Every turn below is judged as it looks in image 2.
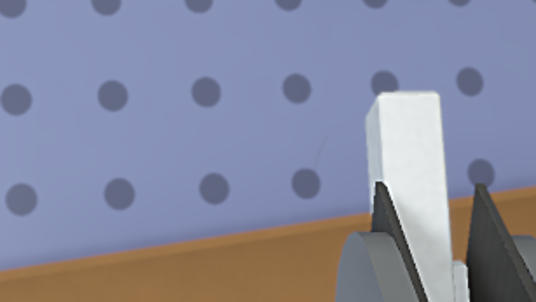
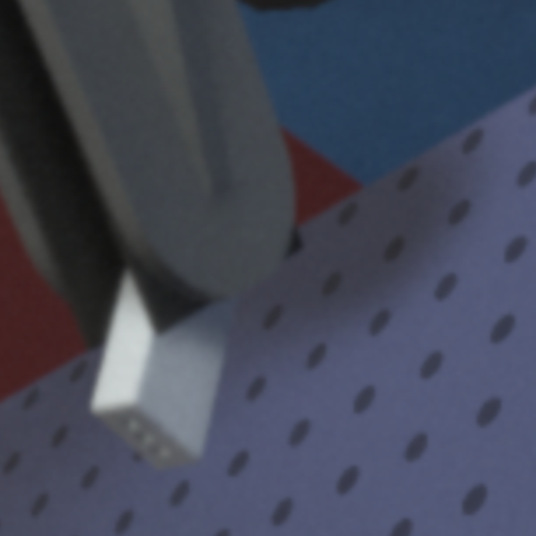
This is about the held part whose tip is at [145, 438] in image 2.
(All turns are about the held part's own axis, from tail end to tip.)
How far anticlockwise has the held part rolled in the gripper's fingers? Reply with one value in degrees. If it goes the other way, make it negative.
-4

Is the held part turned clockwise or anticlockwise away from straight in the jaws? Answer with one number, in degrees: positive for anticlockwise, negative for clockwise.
-4
